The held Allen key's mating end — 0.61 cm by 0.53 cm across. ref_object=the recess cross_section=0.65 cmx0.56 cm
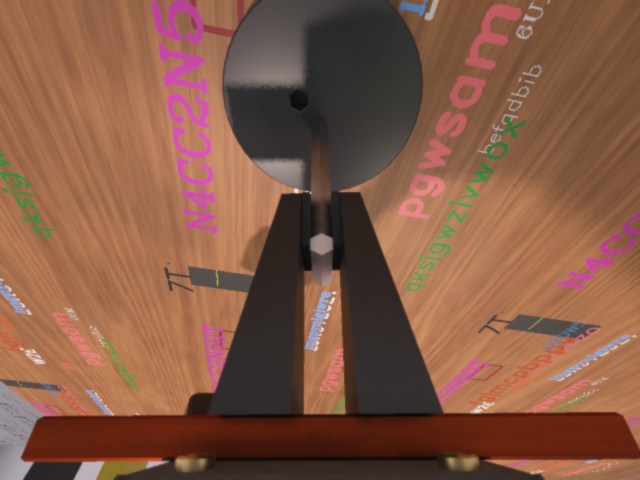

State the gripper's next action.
Swing the held Allen key's tail end 5.9° to the left and 17.0° toward the viewer, pivoting on its leading end. Turn it 5.9° anticlockwise, as seen from its tail end. Shift the held Allen key 8.1 mm to the left and 6.5 mm toward the viewer. Then push it straight in.
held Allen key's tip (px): (319, 127)
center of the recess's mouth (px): (298, 101)
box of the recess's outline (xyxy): [289, 90, 308, 111]
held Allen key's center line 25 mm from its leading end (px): (320, 183)
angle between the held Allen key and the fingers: 0.0°
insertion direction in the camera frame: [0.04, -0.65, 0.76]
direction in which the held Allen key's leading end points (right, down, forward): [-0.01, -0.85, 0.52]
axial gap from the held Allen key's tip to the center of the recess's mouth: 1.0 mm
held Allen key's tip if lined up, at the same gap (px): (298, 101)
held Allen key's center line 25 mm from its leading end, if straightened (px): (316, 160)
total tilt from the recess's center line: 18.0°
